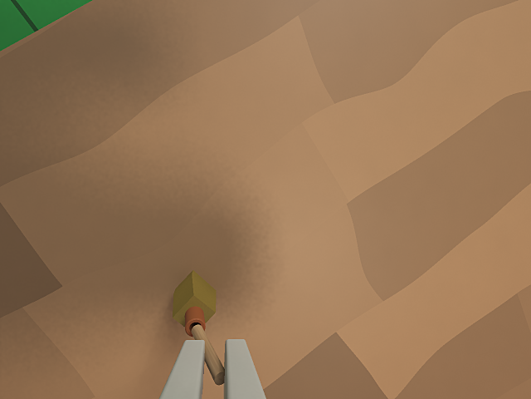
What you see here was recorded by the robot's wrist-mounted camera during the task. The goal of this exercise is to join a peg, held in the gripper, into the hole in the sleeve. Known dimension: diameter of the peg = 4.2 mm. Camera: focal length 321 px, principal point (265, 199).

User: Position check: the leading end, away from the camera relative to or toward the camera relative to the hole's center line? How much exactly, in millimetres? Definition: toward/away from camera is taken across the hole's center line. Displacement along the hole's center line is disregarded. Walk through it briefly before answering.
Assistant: Leading end at (196, 330), hole at (195, 328)
Gap along the axis ≈ 2.5 mm
Pushed straight in, it lands at (196, 326)
Its miss has a component of 1.5 px toward the camera
Scale that way ≈ 2.43 px/mm
Offset = 1.5 / 2.43 = 0.6 mm
So: 0.6 mm toward

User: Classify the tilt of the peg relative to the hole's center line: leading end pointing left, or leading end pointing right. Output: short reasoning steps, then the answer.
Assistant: Leading end at (196, 330)
20 mm back along its center line: (213, 362)
If it were straight, that would be at (200, 364)
The difference has a component of 13.5 px right
At about 3.28 px/mm, that's 13.5 / 3.28 = 4.1 mm
Its back end leans asin(4.1 / 20) = 12° that way, so its leading end points left
So: Left

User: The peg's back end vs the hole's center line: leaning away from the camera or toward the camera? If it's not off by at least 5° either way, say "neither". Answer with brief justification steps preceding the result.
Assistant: Leading end at (196, 330)
20 mm back along its center line: (213, 362)
If it were straight, that would be at (200, 364)
The difference has a component of 1.6 px away from the camera
At about 2.87 px/mm, that's 1.6 / 2.87 = 0.6 mm
Its back end leans asin(0.6 / 20) = 2° that way, so its leading end points toward the camera
So: neither

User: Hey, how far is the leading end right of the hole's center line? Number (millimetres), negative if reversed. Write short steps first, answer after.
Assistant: Leading end at (196, 330), hole at (195, 328)
Gap along the axis ≈ 2.5 mm
Pushed straight in, it lands at (196, 326)
Its miss has a component of 1.3 px right
Scale that way ≈ 2.73 px/mm
Offset = 1.3 / 2.73 = 0.5 mm
So: 0.5

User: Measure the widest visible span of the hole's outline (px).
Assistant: 12

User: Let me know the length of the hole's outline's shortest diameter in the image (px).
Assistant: 11

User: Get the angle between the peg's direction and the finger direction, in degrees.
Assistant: 19

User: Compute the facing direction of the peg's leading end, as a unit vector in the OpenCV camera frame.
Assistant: [-0.45, -0.16, 0.88]

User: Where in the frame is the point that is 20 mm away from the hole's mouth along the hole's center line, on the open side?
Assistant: (198, 361)
